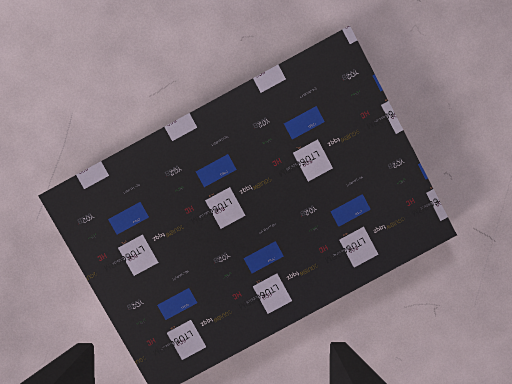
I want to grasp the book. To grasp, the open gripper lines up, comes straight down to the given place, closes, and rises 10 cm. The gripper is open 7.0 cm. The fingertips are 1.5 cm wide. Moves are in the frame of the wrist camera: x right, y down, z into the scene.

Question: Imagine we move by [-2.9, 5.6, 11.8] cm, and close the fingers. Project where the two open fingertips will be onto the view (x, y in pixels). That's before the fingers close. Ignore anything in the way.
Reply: [120, 383] and [244, 382]

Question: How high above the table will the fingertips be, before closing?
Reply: 1.1 cm

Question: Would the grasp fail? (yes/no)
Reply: yes

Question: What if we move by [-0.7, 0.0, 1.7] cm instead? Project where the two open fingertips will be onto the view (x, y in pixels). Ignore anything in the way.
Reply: [92, 345] and [300, 344]

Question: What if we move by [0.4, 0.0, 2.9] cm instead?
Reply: [135, 334] and [328, 333]

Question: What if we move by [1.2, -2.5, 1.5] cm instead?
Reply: [148, 272] and [358, 272]
